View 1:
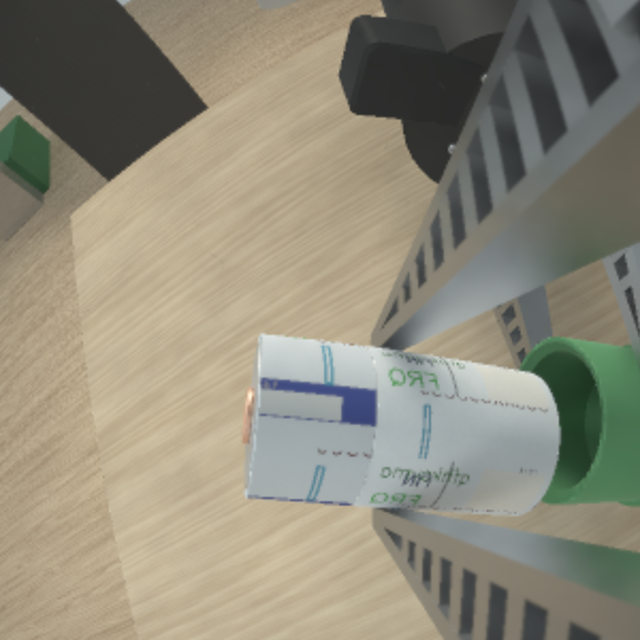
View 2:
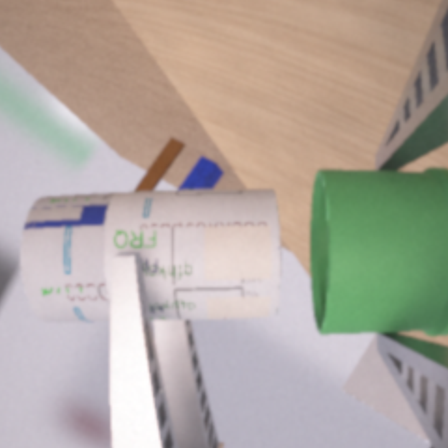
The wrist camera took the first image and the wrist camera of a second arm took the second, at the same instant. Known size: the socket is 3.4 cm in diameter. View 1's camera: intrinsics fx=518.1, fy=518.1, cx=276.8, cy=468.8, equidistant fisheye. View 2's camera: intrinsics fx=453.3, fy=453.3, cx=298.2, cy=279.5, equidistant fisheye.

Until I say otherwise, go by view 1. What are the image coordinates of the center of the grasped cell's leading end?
(518, 443)

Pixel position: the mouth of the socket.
(550, 420)

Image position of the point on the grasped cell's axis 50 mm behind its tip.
(305, 420)

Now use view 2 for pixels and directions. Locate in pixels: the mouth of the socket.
(317, 251)

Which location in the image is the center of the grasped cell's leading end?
(273, 252)

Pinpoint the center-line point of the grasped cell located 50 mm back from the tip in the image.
(83, 257)

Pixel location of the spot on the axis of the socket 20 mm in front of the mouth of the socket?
(235, 252)

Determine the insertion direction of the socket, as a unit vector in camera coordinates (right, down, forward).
[1.00, -0.01, 0.07]

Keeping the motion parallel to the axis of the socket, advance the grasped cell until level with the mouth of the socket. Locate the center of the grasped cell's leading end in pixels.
(315, 252)

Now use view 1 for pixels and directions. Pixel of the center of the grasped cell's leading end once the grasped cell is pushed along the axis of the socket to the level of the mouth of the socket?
(554, 444)

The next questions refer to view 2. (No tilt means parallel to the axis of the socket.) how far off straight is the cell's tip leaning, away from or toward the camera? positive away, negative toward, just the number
+4.8°

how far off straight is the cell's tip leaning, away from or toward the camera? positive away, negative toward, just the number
+4.8°

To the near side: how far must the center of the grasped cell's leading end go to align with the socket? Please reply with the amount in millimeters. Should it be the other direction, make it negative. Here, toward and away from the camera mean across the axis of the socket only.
6

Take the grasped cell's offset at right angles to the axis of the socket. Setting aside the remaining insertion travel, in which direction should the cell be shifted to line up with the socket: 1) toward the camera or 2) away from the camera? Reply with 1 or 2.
1
